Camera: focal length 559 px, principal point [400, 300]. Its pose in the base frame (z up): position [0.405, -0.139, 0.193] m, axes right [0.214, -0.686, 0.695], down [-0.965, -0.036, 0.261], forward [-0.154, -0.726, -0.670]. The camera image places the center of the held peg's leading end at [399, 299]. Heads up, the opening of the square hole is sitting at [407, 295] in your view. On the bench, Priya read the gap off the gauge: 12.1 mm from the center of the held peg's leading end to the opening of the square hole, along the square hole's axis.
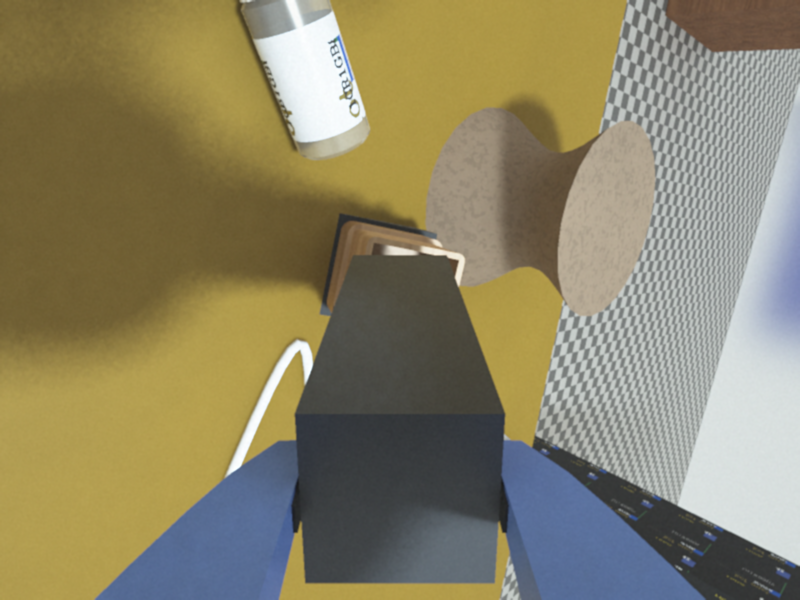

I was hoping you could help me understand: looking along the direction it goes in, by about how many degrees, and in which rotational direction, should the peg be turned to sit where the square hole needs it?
13.3° clockwise

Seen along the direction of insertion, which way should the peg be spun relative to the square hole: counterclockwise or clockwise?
It should be spun clockwise.

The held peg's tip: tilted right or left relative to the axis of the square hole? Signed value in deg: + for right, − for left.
14.3

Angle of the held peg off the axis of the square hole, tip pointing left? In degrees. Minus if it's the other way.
-14.3

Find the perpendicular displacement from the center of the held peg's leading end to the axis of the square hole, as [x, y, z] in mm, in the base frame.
[0.0, -5.3, 3.2]

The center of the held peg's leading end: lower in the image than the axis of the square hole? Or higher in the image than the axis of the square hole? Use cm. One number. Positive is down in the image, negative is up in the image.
-0.1

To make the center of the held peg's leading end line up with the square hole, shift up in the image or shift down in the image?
down

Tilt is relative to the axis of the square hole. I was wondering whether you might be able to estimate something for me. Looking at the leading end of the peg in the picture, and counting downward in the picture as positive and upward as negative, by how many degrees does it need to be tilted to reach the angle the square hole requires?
+4.9°

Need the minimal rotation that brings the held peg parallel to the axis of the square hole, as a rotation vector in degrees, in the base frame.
[13, 7, -4]

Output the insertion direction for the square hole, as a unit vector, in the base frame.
[0.00, -0.51, -0.86]
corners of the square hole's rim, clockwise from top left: [373, 242], [459, 259], [439, 344], [355, 332]
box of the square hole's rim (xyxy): [355, 242, 459, 344]
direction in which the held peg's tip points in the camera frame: [0.00, -0.29, 0.96]
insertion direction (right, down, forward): [-0.25, -0.21, 0.95]
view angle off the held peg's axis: 17.1°
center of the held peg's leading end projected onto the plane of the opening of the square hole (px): [391, 292]
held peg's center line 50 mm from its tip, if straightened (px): [446, 338]
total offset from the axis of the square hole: 0.6 cm
